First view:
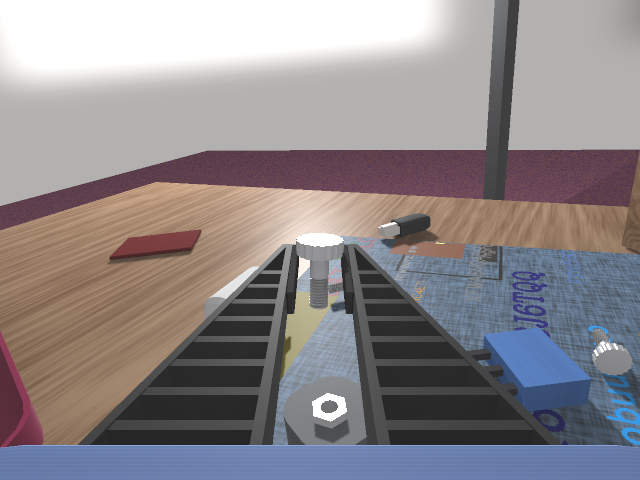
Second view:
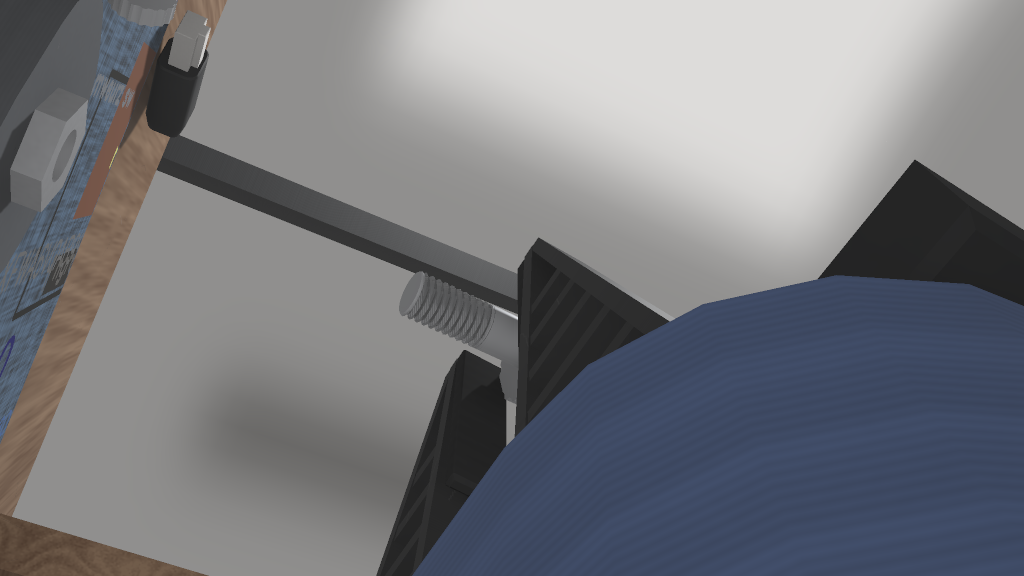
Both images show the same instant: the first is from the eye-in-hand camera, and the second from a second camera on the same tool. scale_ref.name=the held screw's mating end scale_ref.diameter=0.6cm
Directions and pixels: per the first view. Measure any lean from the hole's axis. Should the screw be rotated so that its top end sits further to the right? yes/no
no
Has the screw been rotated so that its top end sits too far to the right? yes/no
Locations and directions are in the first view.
yes
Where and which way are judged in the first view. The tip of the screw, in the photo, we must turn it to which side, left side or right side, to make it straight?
right
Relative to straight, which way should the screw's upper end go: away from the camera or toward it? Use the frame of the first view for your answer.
Its upper end should go toward the camera.
